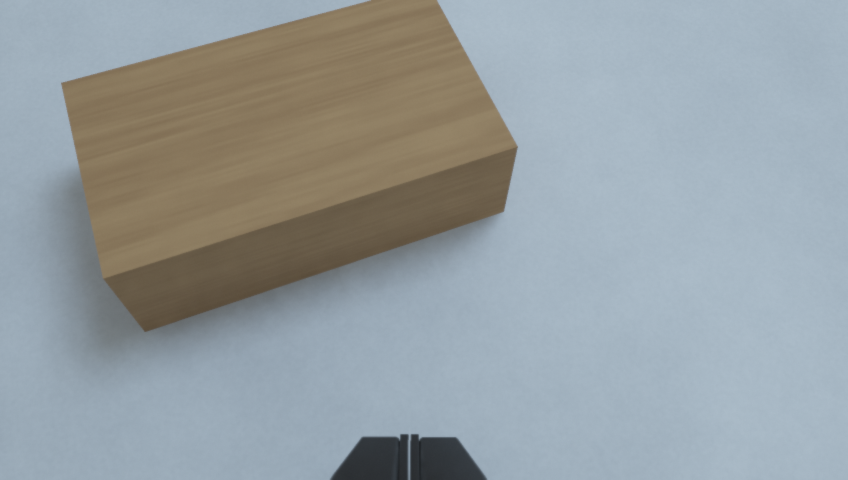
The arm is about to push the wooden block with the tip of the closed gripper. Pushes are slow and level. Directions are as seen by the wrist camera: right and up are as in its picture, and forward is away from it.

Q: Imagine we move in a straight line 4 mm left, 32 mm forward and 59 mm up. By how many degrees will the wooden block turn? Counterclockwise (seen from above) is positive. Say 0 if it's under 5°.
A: 44

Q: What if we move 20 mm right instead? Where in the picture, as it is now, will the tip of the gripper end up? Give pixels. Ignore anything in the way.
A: (558, 463)

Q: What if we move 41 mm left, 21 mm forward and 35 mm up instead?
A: (156, 210)

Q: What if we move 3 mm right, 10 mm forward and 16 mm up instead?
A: (428, 331)

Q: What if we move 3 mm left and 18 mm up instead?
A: (387, 327)
